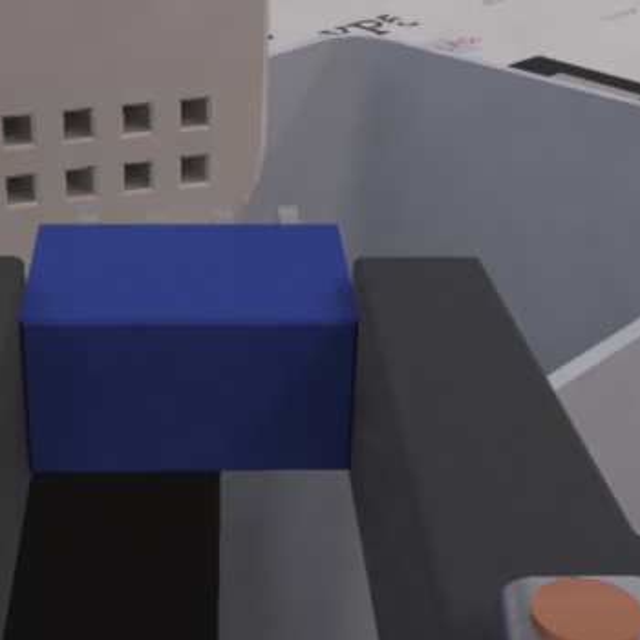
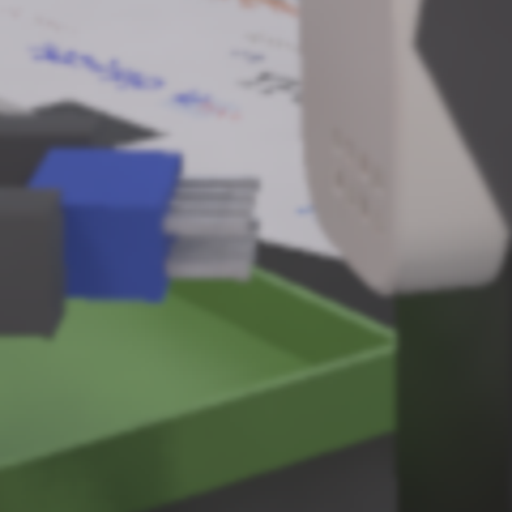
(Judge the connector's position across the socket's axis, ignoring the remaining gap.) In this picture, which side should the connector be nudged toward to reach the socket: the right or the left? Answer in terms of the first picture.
It should be nudged toward the left.

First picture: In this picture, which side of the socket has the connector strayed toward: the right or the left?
It has strayed toward the right.

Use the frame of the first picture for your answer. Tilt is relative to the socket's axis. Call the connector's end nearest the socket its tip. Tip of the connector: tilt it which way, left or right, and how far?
19° to the left

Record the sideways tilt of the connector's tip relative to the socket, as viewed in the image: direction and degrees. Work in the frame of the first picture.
Right, 19°

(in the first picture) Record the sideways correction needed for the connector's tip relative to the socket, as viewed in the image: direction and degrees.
Left, 19°

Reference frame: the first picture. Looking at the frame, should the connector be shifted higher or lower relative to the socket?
Higher
